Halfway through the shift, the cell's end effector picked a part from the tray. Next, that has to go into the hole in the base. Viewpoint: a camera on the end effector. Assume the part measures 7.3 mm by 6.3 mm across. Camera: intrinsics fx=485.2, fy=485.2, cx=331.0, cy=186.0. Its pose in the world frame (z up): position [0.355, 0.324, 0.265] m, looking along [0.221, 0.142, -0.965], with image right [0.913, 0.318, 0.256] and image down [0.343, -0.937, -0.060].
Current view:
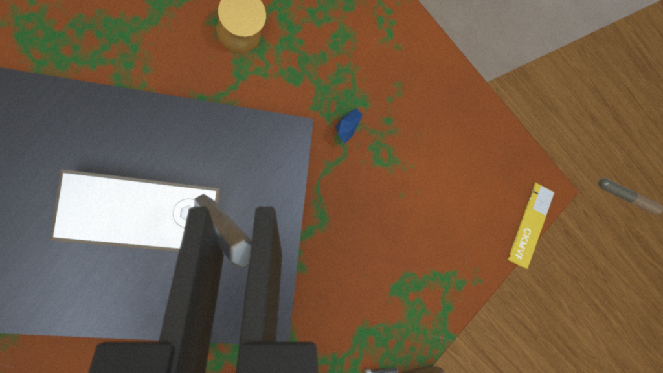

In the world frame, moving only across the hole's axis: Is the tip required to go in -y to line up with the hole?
yes
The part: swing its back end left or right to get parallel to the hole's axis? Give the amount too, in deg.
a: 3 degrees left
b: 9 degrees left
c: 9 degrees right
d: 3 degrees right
b
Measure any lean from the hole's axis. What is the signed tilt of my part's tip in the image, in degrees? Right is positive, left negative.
-9°
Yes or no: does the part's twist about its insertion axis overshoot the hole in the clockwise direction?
No
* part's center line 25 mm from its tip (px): (215, 218)
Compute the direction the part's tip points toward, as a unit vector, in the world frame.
[-0.22, 0.16, -0.96]
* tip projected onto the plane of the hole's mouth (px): (202, 205)
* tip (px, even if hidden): (202, 203)
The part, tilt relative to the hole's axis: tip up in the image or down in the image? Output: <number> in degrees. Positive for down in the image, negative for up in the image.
-13
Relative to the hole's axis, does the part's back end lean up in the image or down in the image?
down
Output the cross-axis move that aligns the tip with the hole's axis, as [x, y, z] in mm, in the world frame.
[-4.9, -5.3, 0.0]
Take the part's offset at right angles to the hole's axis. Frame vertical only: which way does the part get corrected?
Toward the bottom
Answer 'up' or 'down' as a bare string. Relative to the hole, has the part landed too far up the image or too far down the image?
up
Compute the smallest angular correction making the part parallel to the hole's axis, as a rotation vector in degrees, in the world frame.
[-9, -13, 0]
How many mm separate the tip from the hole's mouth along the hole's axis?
Hard to tell from nearly end-on: roughly 34 to 58 mm. A side view would settle it.
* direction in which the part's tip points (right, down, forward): [-0.39, -0.16, 0.90]
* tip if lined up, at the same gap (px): (184, 212)
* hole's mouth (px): (188, 213)
